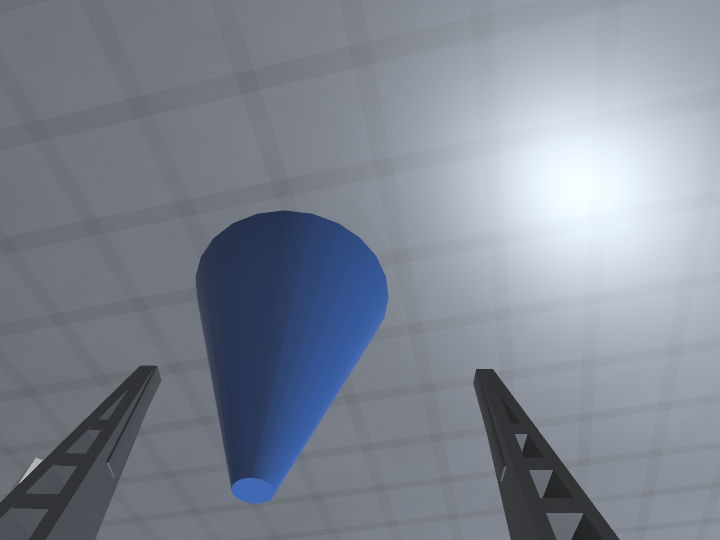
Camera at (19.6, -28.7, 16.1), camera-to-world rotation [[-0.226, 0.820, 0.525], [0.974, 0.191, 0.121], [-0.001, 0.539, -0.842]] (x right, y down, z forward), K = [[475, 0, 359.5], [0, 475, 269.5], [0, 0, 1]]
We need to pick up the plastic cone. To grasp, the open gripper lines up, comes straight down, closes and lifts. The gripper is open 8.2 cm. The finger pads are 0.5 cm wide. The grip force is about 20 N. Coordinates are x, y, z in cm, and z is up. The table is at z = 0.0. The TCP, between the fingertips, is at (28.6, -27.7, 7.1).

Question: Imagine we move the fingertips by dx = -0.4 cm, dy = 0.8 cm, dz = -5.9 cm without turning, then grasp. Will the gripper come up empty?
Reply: Yes

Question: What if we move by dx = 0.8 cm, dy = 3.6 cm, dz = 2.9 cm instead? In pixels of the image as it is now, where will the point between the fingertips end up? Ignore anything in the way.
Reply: (454, 517)

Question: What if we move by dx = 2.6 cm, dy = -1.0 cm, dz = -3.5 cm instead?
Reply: (282, 350)

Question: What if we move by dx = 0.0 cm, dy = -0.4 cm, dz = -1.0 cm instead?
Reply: (306, 346)

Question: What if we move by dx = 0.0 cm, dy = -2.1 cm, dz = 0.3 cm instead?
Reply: (235, 371)
